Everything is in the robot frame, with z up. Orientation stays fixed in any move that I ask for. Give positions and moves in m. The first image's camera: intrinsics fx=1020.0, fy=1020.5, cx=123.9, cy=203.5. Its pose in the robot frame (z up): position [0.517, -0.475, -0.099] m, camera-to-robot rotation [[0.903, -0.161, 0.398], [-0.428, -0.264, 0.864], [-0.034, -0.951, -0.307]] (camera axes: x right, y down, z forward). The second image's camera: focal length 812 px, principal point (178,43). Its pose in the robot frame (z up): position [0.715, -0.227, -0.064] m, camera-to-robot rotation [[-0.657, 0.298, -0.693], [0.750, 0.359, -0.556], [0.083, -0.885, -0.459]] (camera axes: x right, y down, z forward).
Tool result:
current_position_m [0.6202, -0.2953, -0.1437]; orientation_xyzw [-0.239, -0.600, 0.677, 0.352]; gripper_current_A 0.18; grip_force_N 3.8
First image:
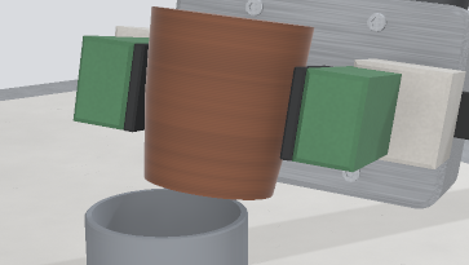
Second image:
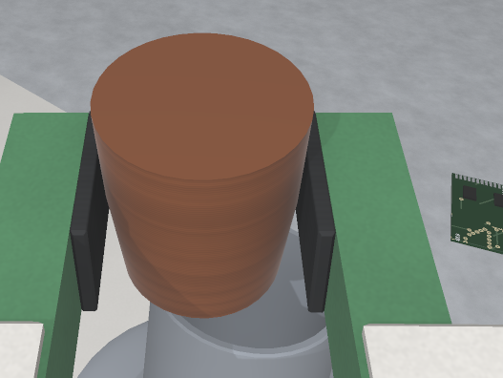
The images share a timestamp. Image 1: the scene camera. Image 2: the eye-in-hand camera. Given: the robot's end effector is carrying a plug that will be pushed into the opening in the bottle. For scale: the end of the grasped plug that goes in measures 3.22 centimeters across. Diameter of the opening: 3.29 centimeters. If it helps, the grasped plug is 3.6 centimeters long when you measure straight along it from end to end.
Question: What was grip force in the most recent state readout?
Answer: 3.8 N
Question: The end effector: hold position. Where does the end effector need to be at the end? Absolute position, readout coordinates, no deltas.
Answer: [0.6202, -0.2953, -0.1437]
